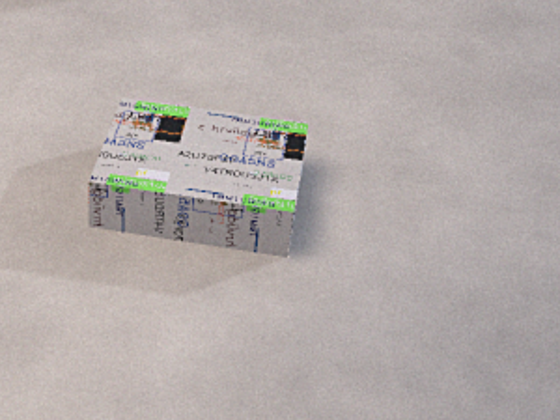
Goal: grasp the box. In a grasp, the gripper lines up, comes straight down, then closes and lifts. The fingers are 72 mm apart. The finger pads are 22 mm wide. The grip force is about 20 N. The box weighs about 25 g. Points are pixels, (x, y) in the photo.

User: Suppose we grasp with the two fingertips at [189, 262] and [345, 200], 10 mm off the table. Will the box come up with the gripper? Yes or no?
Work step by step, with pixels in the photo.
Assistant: Way in: clear.
The fingers overlap it by 12 mm from their tips.
They meet a corner or a slope.
That's too steep for friction to hold.
Answer: No
